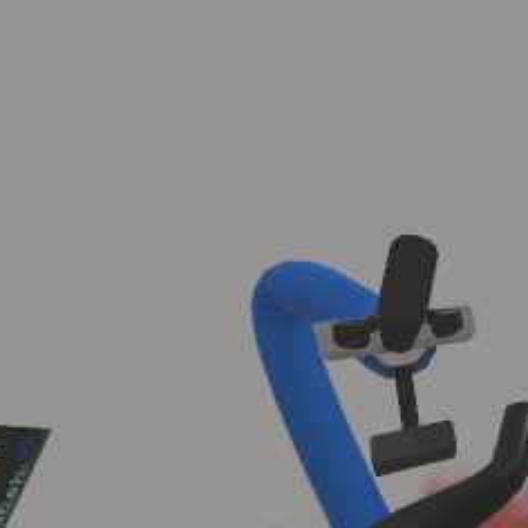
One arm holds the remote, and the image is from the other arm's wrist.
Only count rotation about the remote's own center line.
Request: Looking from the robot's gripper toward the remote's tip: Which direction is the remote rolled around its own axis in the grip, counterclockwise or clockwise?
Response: counterclockwise
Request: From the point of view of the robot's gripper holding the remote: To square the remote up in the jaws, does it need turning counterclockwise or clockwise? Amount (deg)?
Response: clockwise, 17.7°
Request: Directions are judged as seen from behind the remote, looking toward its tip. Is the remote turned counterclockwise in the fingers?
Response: yes
